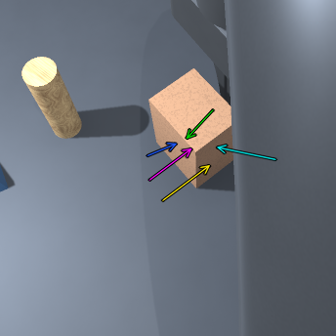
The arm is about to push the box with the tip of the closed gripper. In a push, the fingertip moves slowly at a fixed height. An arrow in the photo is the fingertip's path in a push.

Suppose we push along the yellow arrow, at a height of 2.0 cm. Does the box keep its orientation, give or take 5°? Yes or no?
No
